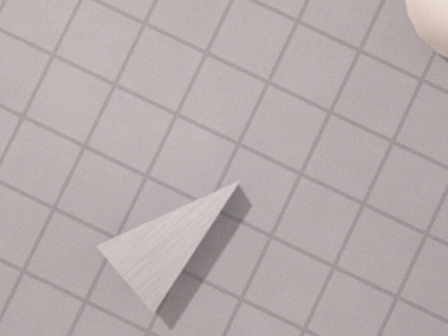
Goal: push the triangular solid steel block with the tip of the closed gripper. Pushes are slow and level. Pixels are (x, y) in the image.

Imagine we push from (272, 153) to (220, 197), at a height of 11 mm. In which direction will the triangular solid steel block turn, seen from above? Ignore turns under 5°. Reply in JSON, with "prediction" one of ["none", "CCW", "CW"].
{"prediction": "none"}
